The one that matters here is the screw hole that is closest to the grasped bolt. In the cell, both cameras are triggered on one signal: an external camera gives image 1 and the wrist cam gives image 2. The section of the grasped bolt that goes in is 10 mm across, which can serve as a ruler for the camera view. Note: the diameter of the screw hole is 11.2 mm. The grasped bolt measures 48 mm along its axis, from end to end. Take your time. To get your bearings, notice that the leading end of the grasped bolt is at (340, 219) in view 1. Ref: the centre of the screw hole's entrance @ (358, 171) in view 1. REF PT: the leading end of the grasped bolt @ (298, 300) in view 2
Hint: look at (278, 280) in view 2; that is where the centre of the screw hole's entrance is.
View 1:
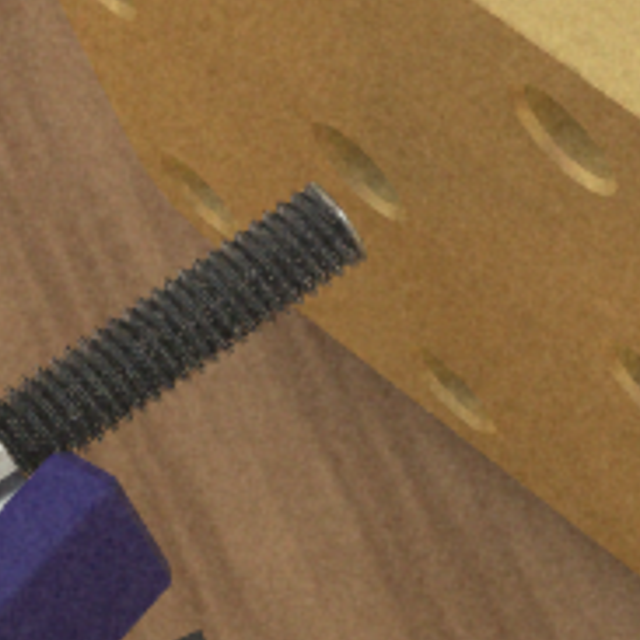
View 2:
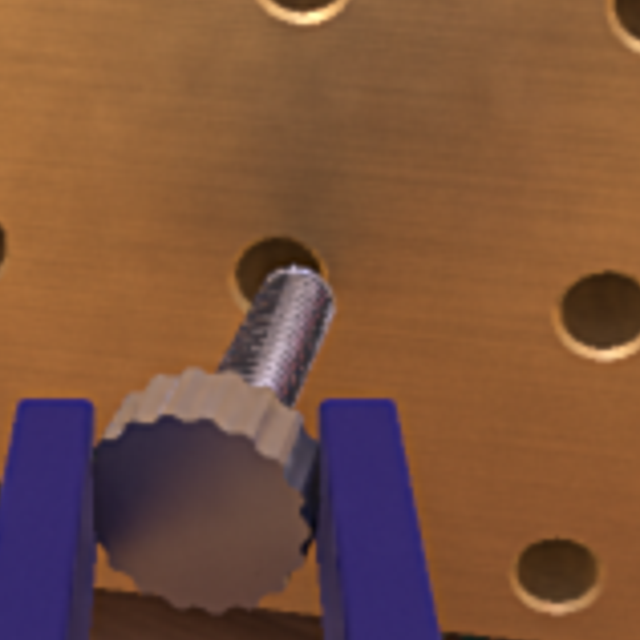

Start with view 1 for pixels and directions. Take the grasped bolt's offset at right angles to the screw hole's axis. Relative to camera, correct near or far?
Far

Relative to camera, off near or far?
Near

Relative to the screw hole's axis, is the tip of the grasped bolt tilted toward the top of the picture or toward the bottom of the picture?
down

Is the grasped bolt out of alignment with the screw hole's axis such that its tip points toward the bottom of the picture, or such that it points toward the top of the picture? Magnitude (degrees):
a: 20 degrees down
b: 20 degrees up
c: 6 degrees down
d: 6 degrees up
c

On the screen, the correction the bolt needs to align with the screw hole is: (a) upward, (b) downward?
(a) upward

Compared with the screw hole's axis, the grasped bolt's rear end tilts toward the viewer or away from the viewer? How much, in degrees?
away, 5 degrees

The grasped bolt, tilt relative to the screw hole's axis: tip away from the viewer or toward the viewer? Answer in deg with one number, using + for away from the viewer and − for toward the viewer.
-5
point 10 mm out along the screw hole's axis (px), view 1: (282, 237)
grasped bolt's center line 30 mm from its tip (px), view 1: (74, 400)
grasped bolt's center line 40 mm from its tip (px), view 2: (212, 474)
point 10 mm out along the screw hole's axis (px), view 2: (270, 318)
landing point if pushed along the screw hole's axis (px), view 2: (301, 282)
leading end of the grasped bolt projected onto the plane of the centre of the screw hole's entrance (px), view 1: (378, 186)

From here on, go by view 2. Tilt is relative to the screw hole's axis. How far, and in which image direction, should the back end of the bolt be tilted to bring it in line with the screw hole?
8° to the right

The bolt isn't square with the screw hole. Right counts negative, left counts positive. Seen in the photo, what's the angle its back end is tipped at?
8°
